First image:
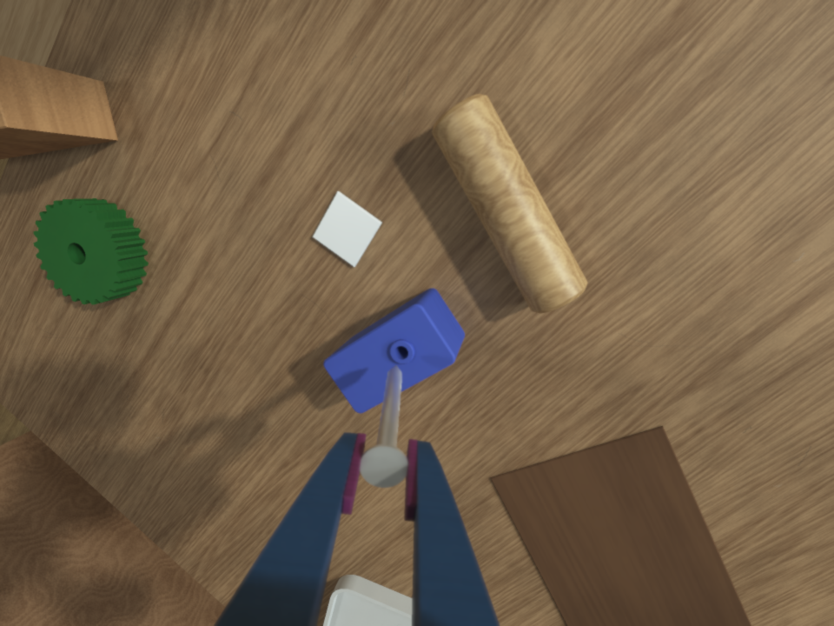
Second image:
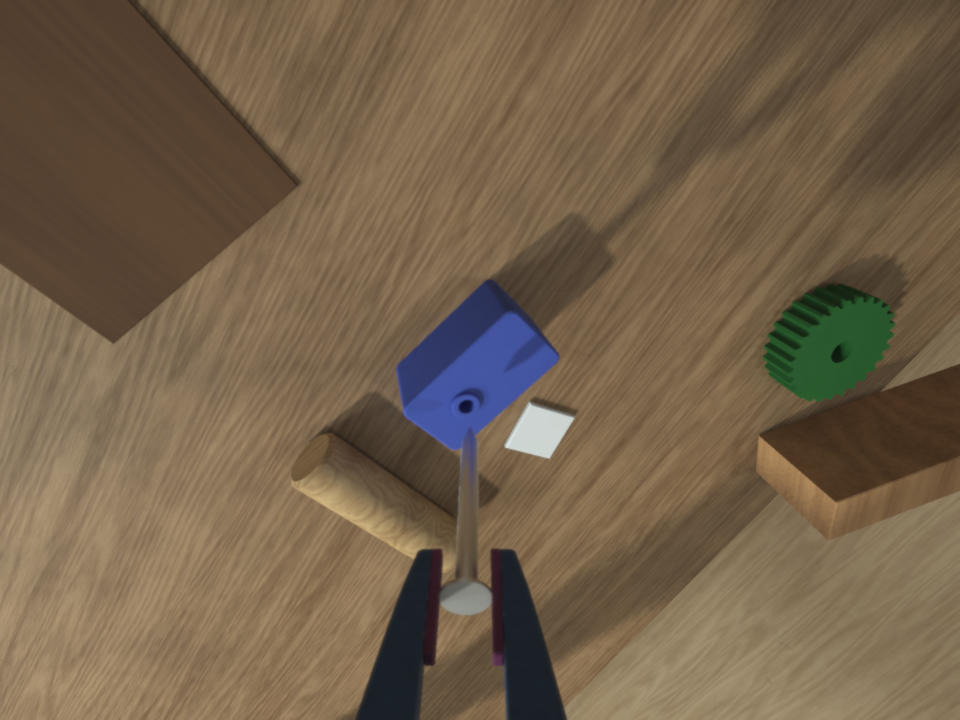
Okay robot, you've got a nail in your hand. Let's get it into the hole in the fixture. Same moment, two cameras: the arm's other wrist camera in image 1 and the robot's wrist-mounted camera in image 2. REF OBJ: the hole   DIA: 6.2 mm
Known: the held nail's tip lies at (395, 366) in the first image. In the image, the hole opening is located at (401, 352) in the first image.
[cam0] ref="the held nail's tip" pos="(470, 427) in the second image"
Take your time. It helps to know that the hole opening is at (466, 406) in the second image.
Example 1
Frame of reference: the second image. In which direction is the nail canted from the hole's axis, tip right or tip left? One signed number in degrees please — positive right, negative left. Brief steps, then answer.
Tip at (470, 427)
50 mm back along its center line: (467, 544)
If it were straight, that would be at (509, 538)
The difference has a component of 42.0 px left
At about 3.78 px/mm, that's 42.0 / 3.78 = 11.1 mm
Its back end leans asin(11.1 / 50) = 13° that way, so its tip points right
Answer: 13

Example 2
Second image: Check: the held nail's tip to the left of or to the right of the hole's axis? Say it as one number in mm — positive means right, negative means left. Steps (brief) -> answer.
Tip at (470, 427), hole at (466, 406)
Gap along the axis ≈ 13.6 mm
Pushed straight in, it lands at (462, 406)
Its miss has a component of 3.2 px left
Scale that way ≈ 2.68 px/mm
Offset = 3.2 / 2.68 = 1.2 mm
Answer: -1.2

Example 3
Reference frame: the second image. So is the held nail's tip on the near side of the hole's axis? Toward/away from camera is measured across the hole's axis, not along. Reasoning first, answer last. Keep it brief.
The second image: tip at (470, 427), hole at (466, 406)
The first image: tip at (395, 366), hole at (401, 352)
Let g be the gap along the axis, d the offset away from the second image's camera, and s the offset to the right in the second image
s ≈ -1.2 mm
In the second image it looks 7.4 mm out along the axis: 0.59 g + 0.81 d = 7.4
In the first image it looks 5.6 mm out along the axis: 0.43 g - 0.66 d + 0.61 s = 5.6
Solving: g = 13.6 mm, d = -0.8 mm
Answer: Yes
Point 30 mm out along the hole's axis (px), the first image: (380, 381)
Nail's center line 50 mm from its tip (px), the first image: (387, 433)
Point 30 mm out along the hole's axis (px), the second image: (485, 457)
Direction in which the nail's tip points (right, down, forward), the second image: [0.00, -0.50, 0.87]
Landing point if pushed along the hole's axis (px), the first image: (404, 354)

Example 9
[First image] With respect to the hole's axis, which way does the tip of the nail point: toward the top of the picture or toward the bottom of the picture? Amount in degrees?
Up, 1 degree
